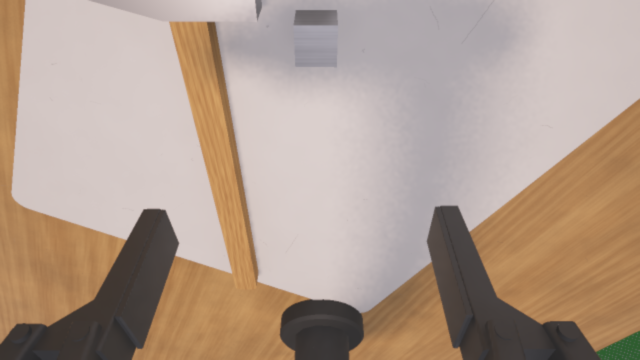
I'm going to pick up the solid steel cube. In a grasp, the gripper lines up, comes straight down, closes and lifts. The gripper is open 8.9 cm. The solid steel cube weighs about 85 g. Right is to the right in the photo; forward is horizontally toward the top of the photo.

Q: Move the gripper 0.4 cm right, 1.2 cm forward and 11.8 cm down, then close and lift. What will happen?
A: It's held firmly, and lifts cleanly.

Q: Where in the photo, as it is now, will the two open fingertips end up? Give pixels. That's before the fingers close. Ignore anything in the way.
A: (236, 49) and (398, 46)

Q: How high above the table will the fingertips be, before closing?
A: 1.1 cm
